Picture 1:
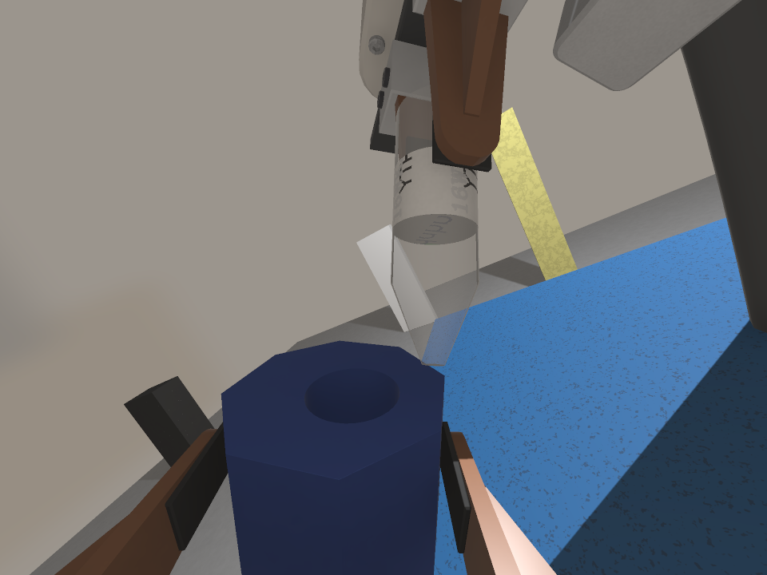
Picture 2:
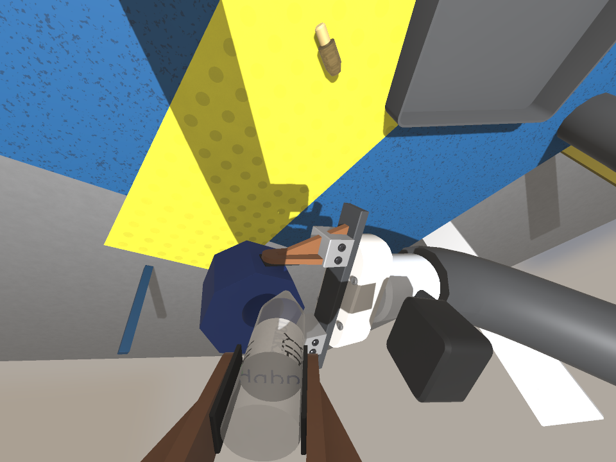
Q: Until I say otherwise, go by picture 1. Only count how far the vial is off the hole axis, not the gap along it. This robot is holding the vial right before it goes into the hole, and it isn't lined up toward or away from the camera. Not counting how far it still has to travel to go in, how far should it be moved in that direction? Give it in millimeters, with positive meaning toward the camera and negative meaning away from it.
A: -5.5 mm
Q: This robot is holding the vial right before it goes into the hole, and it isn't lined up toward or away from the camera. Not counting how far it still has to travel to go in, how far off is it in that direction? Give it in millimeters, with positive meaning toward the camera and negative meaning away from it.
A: +5.5 mm
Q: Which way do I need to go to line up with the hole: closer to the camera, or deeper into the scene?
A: Deeper into the scene.
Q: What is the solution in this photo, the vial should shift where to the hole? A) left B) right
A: A
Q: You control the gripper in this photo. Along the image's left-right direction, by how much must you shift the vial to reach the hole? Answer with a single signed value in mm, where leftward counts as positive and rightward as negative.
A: +16.9 mm
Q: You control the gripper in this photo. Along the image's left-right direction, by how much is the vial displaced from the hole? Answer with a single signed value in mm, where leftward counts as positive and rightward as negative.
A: -16.9 mm
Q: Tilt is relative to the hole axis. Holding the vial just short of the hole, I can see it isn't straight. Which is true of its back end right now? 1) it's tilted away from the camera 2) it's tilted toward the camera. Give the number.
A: 1
